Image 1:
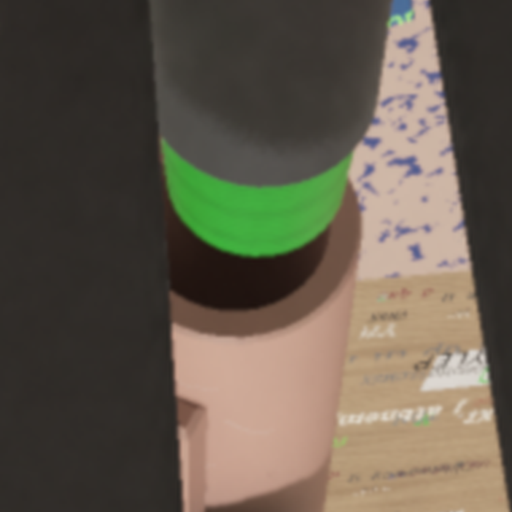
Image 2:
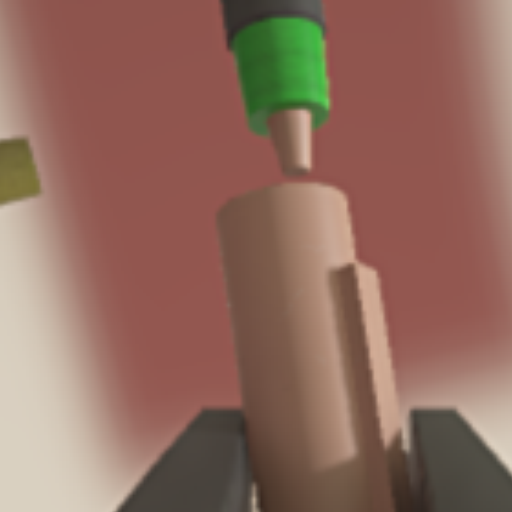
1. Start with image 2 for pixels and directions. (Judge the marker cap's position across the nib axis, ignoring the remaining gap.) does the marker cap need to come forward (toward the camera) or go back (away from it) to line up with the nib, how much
back, 0.9 mm

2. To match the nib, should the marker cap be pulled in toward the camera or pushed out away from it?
Pushed out

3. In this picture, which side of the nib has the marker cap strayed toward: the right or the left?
It has strayed toward the left.
